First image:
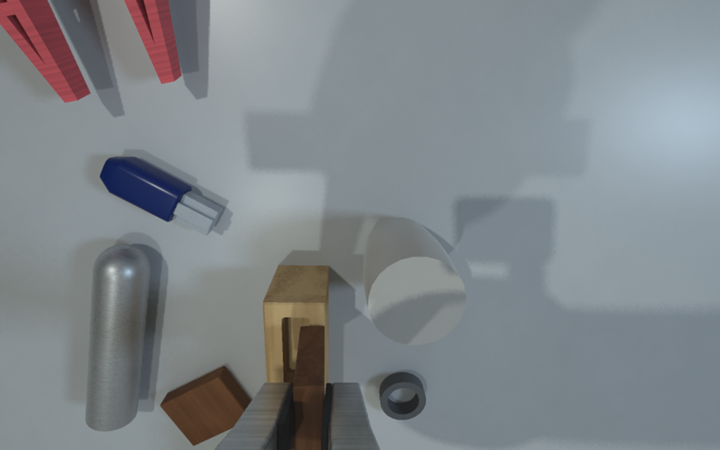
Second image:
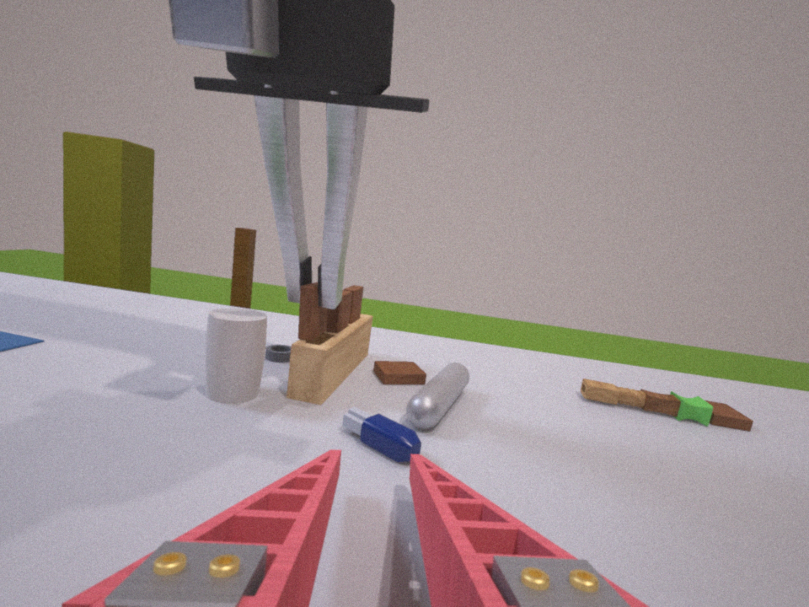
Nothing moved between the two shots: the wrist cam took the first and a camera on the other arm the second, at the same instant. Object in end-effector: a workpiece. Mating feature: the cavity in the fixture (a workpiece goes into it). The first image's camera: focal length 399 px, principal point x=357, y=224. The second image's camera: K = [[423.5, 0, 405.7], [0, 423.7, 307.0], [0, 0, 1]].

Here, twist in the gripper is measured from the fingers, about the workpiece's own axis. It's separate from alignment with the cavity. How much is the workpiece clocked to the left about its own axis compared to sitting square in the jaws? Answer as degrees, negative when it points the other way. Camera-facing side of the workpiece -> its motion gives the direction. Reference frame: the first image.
0

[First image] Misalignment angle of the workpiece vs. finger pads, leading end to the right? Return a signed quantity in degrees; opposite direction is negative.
-3

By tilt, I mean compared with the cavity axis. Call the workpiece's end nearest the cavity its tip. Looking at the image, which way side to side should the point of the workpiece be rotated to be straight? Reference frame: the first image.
Right

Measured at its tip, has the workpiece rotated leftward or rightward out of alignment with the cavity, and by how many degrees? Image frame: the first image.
Leftward, 3°

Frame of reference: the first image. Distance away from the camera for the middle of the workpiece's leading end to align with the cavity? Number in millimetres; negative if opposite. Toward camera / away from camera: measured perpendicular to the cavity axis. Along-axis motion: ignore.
-1.0
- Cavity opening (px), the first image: x=296, y=351
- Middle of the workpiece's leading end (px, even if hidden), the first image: x=312, y=357
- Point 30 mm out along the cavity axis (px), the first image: x=284, y=410
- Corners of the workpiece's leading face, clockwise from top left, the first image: x=301, y=326, x=323, y=326, x=323, y=387, x=302, y=387
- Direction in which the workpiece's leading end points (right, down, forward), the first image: [-0.07, -0.30, 0.95]
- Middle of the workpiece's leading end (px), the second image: x=312, y=335
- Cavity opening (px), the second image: x=320, y=338
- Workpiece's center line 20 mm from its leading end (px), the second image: x=314, y=305
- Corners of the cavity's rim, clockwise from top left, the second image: x=304, y=342, x=320, y=332, x=335, y=335, x=320, y=345
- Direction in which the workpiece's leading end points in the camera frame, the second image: [-0.09, 0.98, 0.17]
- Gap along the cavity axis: 0.8 mm
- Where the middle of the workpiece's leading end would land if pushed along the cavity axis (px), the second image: x=312, y=336
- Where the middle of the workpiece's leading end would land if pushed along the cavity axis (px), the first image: x=312, y=356

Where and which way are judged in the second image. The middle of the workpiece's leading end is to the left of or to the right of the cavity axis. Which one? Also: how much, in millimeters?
5.2 mm left

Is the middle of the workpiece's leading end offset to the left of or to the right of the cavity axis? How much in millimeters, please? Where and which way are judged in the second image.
5.2 mm left
